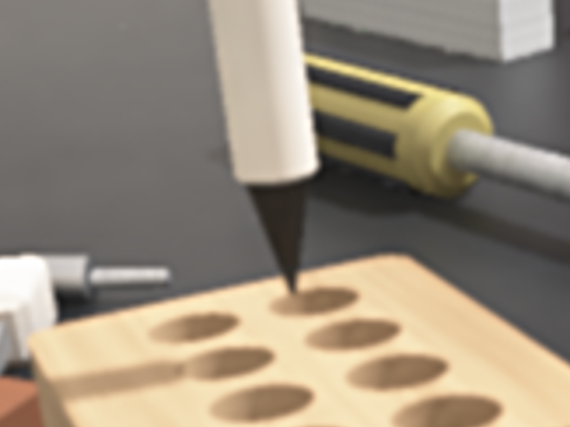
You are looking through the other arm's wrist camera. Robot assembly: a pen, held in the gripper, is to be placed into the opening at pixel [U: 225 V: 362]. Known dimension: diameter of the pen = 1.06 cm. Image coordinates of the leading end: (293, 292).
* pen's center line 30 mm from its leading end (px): (261, 64)
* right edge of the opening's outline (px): (275, 355)
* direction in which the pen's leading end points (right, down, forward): [0.12, 0.90, 0.42]
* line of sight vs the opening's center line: 71 deg
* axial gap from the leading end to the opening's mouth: 8.0 mm
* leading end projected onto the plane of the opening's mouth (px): (301, 349)
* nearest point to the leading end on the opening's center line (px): (216, 305)

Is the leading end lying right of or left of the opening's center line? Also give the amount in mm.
right, 10.3 mm

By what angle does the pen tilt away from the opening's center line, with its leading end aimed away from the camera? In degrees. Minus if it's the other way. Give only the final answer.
0

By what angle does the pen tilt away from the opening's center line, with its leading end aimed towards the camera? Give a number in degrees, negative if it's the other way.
0

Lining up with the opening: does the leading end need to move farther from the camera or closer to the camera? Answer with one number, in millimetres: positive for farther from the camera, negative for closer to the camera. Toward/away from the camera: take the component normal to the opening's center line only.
-0.8
